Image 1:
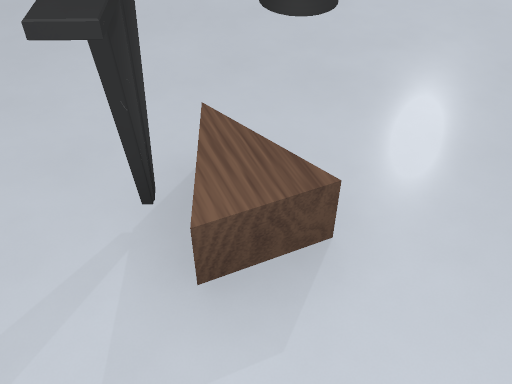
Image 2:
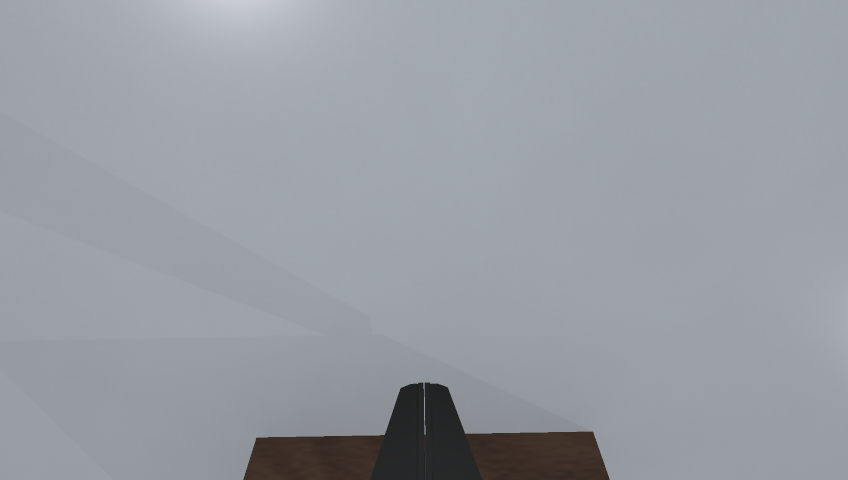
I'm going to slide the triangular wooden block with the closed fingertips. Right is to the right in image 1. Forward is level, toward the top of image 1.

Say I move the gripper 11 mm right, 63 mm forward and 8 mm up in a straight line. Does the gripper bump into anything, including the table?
No
